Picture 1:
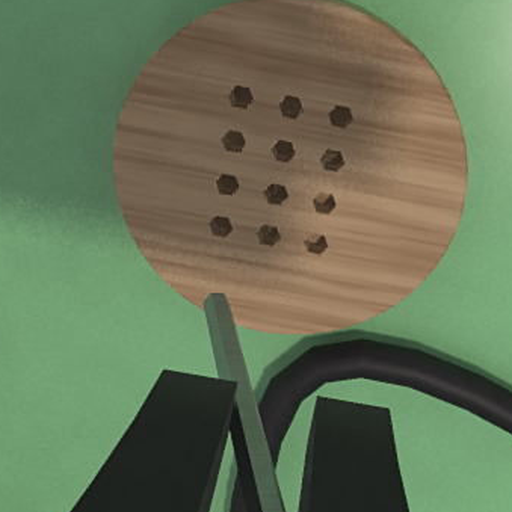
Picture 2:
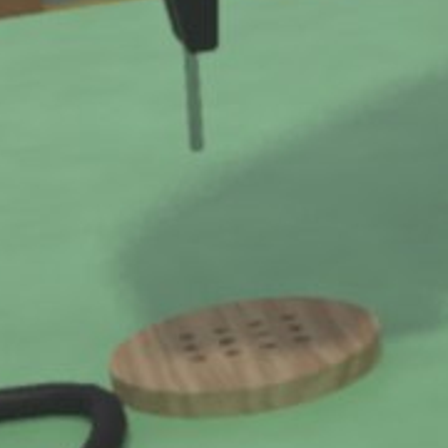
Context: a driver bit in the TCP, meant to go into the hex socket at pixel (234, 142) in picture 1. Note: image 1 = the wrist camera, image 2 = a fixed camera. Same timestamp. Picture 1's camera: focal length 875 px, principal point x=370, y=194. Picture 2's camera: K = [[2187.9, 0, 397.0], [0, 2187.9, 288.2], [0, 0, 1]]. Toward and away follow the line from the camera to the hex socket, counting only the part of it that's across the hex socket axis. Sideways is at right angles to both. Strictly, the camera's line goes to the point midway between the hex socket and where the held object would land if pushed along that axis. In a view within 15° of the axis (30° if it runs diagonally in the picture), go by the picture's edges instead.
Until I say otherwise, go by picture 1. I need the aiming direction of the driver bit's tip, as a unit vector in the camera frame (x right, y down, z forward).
[-0.27, -0.32, 0.91]
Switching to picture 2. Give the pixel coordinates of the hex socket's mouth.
x=254, y=323
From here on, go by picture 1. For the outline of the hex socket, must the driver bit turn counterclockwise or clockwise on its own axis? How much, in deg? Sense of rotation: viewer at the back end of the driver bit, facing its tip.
0.0°
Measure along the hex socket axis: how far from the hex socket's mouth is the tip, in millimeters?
41 mm
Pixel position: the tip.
x=216, y=302
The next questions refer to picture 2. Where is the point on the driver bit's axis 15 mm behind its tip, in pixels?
x=192, y=83
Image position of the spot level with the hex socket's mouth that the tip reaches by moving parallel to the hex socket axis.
x=226, y=336
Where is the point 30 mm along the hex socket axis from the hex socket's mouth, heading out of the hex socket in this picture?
x=234, y=188
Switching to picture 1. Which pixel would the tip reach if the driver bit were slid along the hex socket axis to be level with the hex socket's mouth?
x=258, y=189
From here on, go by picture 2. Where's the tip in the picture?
x=197, y=149
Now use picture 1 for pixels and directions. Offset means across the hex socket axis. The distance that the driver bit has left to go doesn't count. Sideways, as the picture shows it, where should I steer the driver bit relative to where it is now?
Further left
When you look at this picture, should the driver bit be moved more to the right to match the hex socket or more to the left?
left
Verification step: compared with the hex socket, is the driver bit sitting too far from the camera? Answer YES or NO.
YES
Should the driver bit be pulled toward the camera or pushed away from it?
pulled
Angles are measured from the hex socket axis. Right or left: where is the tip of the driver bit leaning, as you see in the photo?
left
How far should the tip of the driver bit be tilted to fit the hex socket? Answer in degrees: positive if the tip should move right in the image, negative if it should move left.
+14.0°
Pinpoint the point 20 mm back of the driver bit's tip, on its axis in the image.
x=237, y=393
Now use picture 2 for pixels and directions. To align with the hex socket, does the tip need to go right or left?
right
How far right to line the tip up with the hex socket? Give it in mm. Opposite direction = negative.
6
